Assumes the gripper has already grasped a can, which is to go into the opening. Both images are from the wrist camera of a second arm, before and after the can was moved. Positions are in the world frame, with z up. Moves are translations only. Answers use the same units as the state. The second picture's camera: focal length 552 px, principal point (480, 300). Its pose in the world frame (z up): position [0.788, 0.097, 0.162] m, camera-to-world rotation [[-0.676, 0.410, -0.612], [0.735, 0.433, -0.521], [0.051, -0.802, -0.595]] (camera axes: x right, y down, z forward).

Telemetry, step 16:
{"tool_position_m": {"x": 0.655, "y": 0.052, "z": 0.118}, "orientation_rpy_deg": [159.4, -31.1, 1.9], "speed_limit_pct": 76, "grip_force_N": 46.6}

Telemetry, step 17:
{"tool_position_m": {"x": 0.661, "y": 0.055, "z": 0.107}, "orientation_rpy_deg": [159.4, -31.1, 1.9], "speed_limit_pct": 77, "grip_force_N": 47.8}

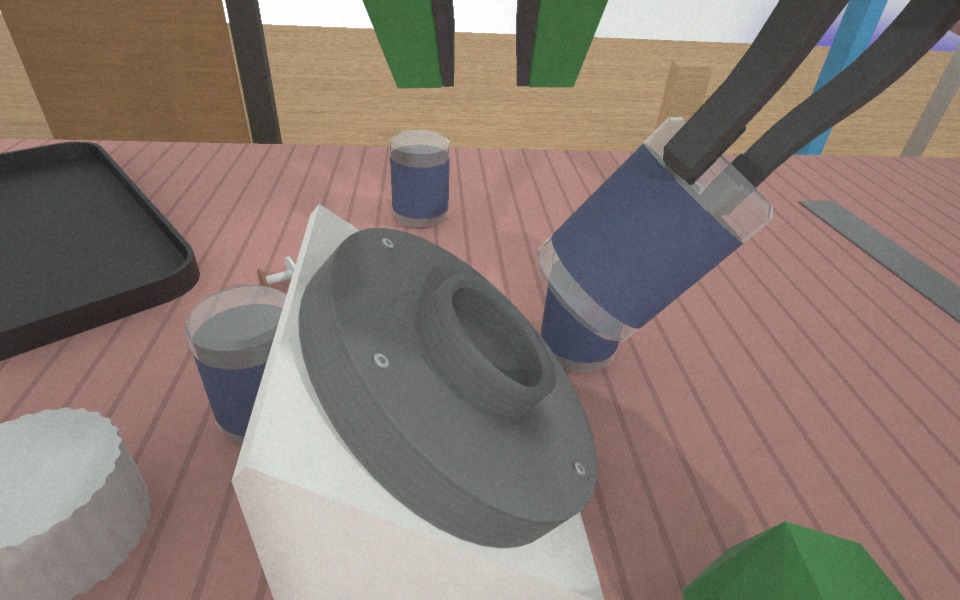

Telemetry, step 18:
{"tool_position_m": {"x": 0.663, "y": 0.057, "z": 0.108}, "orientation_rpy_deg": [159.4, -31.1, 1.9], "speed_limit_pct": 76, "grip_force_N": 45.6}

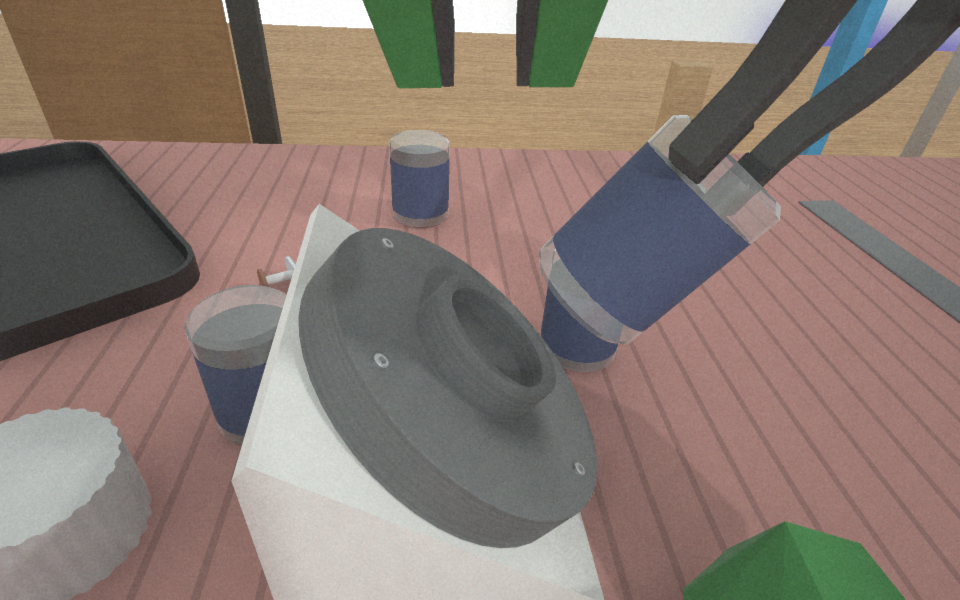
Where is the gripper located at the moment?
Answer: {"x": 0.663, "y": 0.057, "z": 0.108}

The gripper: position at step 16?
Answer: {"x": 0.655, "y": 0.052, "z": 0.118}

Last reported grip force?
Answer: 45.6 N
